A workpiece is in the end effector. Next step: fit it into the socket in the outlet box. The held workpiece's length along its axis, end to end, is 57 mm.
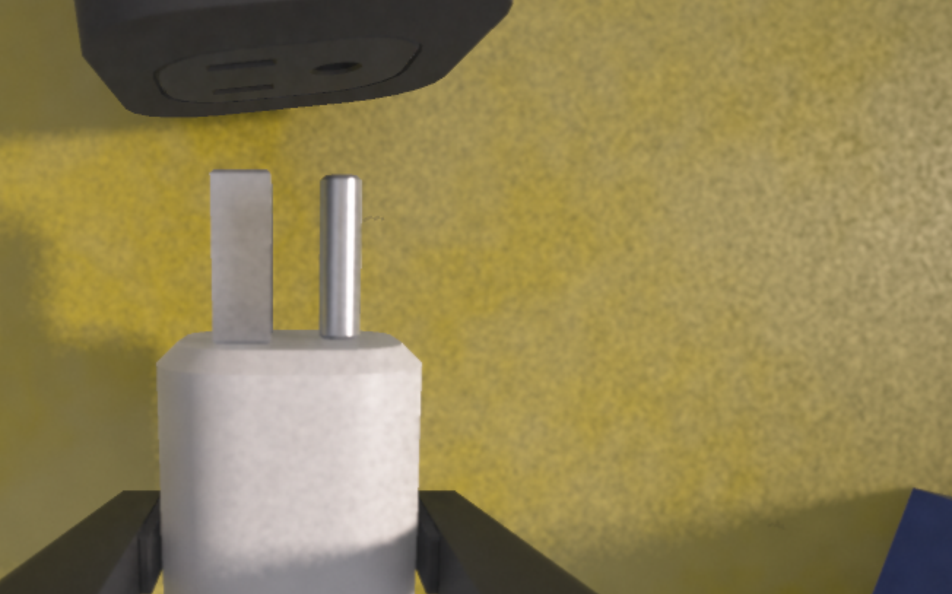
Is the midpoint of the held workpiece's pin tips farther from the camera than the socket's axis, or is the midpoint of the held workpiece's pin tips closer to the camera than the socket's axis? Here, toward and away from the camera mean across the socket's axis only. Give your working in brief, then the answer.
Tip at (289,176), socket at (286,73)
Gap along the axis ≈ 12.0 mm
Pushed straight in, it lands at (278,63)
Its miss has a component of 11.0 px closer to the camera
Scale that way ≈ 2.0 px/mm
Offset = 11.0 / 2.0 = 5.5 mm
=> Closer

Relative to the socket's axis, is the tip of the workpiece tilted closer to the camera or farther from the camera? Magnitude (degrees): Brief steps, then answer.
If it were straight, the workpiece would be seen about 84° from end-on
It's seen about 84° from end-on
Its tail end leans 84 - 84 = 0°
=> 0°

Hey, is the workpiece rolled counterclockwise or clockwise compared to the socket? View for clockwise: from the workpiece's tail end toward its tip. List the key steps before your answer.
Across its tip, its midline runs from (216,176) to (361,176)
Matched to the socket, that would run from (216,175) to (361,176)
So it's rolled about 2° counterclockwise
=> Counterclockwise

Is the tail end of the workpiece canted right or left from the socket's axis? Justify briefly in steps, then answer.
Tip at (289,176)
30 mm back along its center line: (289,436)
If it were straight, that would be at (314,435)
The difference has a component of 25.5 px left
At about 8.36 px/mm, that's 25.5 / 8.36 = 3.1 mm
Its tail end leans asin(3.1 / 30) = 6° that way, so its tip points right
=> Left

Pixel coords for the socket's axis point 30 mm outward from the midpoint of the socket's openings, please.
(310,330)

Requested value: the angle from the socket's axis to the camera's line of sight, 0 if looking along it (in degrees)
78

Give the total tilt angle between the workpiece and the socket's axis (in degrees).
6
